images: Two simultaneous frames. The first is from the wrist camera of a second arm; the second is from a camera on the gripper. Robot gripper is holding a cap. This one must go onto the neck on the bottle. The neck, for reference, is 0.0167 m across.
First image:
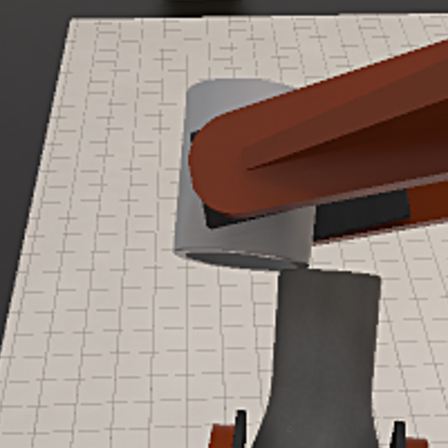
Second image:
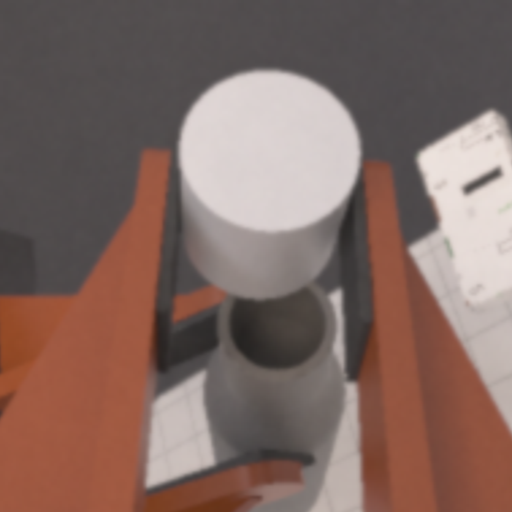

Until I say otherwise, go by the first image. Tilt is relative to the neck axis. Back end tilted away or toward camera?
away

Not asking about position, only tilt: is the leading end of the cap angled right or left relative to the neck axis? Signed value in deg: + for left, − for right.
2

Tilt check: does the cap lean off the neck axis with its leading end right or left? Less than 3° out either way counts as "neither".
neither

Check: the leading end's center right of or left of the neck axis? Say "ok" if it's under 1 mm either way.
left

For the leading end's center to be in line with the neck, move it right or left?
right
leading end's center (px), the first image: (241, 261)
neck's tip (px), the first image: (330, 273)
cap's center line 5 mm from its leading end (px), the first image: (244, 229)
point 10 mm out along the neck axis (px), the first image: (335, 209)
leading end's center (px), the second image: (258, 227)
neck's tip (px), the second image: (277, 322)
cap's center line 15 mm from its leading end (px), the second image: (265, 182)
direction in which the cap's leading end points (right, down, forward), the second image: [-0.03, 0.41, 0.91]
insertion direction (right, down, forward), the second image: [0.03, 0.43, 0.90]
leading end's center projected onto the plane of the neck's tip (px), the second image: (258, 229)
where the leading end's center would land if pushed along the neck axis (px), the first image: (241, 267)

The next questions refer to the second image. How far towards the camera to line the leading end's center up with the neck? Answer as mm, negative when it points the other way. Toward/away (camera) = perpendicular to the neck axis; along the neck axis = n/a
14

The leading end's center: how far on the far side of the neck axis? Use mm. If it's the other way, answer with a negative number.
14
